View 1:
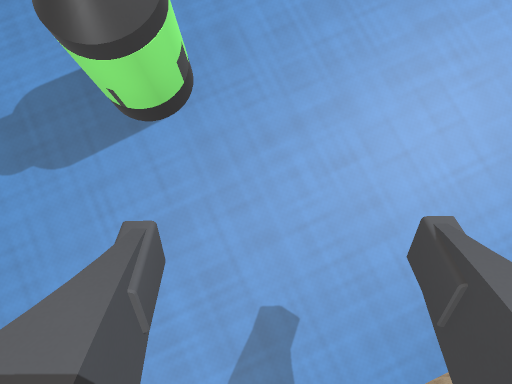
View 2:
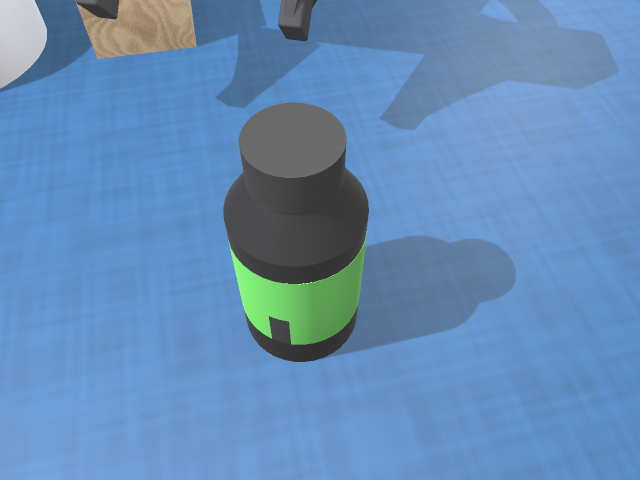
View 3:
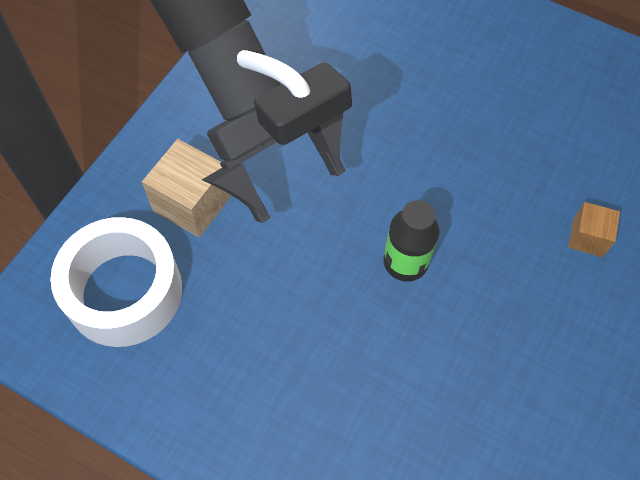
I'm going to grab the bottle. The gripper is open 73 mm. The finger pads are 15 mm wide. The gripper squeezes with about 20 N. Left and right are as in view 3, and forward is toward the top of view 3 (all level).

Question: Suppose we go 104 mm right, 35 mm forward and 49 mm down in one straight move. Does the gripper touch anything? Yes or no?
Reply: No
